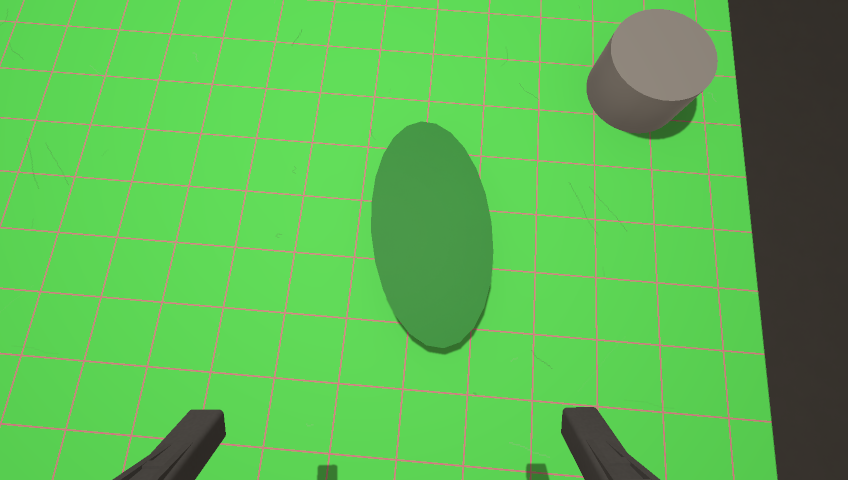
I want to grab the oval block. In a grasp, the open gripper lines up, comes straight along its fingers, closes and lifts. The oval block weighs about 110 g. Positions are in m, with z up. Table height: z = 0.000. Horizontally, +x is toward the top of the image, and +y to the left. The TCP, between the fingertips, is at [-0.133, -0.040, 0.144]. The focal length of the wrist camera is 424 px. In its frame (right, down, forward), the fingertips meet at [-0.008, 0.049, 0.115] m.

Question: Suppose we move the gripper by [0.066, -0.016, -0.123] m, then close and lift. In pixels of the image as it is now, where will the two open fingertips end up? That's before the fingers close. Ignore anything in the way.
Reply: [358, 265] and [512, 264]

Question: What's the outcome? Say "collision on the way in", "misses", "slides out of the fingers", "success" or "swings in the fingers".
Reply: misses

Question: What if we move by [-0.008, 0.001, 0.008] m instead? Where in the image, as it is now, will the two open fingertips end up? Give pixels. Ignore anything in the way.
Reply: [204, 461] and [569, 459]

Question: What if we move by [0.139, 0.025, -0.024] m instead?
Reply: [229, 42] and [454, 42]

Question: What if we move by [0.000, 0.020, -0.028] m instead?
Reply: [202, 407] and [473, 406]

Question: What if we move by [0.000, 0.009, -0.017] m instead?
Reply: [219, 413] and [513, 411]
